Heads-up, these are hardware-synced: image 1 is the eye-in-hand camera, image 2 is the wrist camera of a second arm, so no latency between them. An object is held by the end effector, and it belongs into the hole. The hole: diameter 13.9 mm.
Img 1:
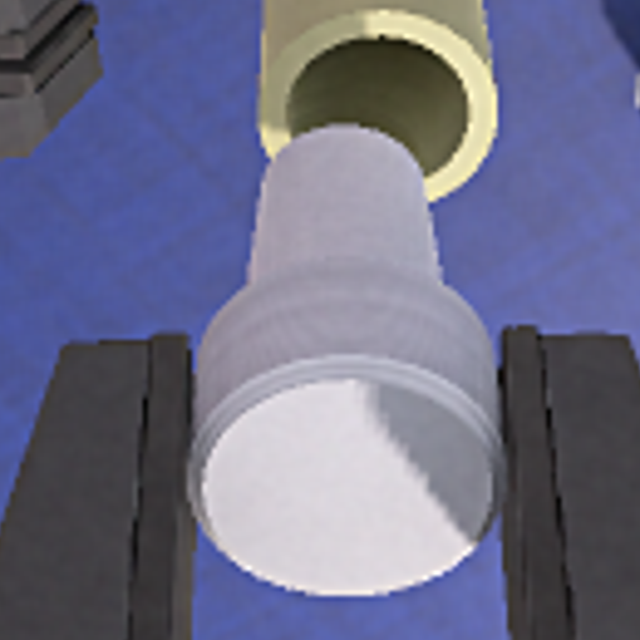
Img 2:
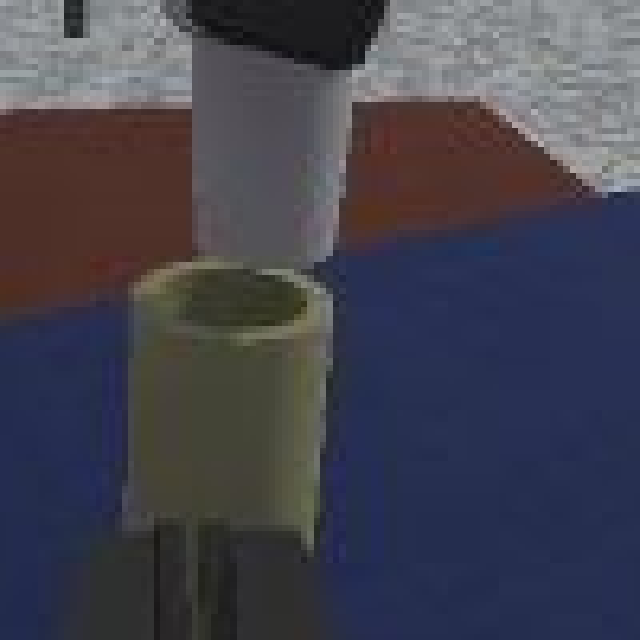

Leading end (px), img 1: [343, 194]
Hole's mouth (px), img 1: [377, 115]
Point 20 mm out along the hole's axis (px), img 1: [385, 279]
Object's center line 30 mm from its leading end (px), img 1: [347, 487]
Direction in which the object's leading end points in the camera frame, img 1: [-0.01, -0.49, 0.87]
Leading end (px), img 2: [264, 242]
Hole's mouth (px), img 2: [232, 297]
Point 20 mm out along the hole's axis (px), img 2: [244, 81]
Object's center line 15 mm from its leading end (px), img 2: [274, 74]
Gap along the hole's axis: 6.5 mm
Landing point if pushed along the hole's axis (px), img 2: [259, 312]
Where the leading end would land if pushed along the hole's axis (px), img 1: [342, 144]

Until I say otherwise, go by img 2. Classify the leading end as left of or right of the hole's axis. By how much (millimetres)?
Right, 2.5 mm

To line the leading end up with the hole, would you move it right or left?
Left

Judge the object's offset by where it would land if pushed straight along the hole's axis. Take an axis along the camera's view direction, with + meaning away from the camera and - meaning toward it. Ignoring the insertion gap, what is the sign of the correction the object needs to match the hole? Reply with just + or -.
+

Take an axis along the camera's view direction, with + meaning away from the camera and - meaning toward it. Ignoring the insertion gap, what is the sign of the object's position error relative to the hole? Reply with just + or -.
-

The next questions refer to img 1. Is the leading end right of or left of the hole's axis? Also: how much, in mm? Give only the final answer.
Left, 2.7 mm
